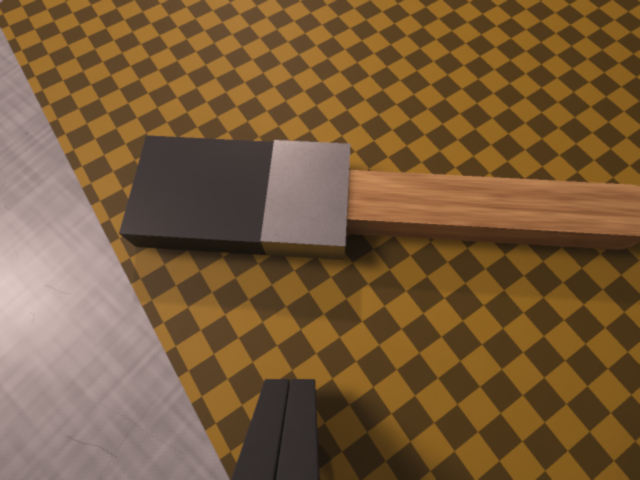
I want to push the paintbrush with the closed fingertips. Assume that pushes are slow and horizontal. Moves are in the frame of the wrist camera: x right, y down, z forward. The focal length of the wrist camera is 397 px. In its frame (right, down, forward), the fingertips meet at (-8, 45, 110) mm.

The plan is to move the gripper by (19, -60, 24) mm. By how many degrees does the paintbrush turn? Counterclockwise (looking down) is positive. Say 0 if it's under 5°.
0

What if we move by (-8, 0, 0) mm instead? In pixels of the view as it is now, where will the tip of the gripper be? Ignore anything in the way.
(261, 402)

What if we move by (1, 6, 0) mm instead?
(293, 423)
